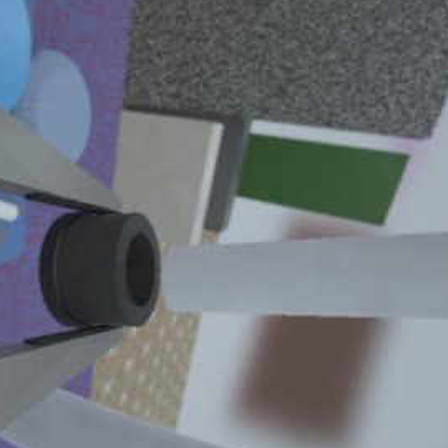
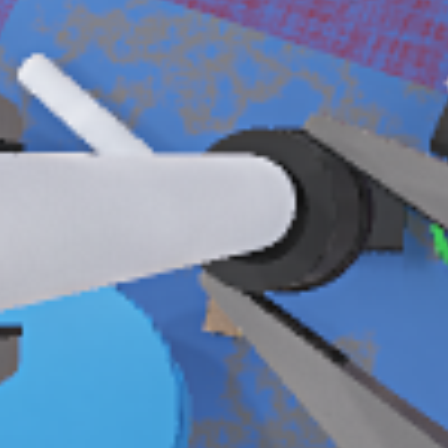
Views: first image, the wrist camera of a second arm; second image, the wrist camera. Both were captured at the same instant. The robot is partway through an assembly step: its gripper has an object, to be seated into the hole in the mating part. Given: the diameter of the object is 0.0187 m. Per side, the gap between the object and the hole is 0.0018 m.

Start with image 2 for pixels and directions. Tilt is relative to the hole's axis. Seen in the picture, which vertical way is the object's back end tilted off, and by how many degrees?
Down, 2°
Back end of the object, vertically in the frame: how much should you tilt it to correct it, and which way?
2°, up
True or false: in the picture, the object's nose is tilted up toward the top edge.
True
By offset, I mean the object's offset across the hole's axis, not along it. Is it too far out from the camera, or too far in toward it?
Too far in toward the camera, 2.5 mm.
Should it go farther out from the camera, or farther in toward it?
Farther out from the camera, 2.5 mm.
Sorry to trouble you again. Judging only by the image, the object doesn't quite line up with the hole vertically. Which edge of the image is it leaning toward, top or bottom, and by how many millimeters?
Top, 1.5 mm
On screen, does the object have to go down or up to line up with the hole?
Down
